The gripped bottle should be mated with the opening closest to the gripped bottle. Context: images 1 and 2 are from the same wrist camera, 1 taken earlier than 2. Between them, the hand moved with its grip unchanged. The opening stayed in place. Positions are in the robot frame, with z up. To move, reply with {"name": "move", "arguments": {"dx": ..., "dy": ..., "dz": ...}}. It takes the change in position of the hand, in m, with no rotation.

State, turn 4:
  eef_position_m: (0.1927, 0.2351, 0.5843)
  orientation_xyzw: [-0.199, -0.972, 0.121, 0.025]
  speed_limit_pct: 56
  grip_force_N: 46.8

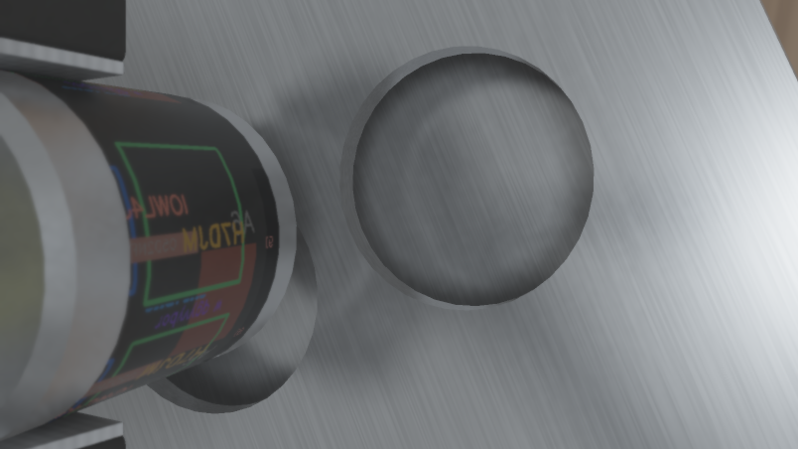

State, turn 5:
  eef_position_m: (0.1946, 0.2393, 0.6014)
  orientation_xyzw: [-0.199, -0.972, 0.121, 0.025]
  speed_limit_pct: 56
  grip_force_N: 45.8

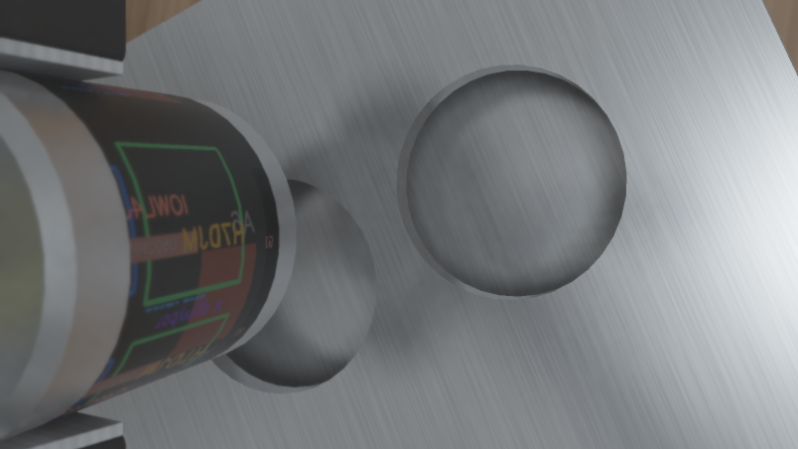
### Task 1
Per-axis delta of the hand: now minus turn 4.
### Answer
(0.0019, 0.0042, 0.0171)

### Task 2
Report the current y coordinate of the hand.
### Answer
0.2393

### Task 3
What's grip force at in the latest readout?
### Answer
45.8 N
